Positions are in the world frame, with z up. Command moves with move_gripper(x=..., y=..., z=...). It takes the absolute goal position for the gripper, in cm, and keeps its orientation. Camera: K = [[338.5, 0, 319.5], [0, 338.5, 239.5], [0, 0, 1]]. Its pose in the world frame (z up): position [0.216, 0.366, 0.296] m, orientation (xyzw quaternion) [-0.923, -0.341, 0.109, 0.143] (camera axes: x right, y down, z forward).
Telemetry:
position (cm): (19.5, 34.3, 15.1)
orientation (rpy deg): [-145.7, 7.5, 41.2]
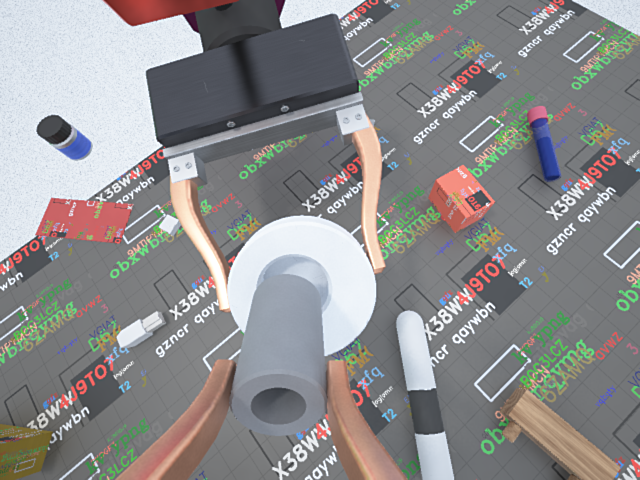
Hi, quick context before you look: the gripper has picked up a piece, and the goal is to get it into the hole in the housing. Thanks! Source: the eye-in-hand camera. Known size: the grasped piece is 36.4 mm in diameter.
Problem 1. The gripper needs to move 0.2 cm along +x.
move_gripper(x=19.7, y=34.3, z=15.1)
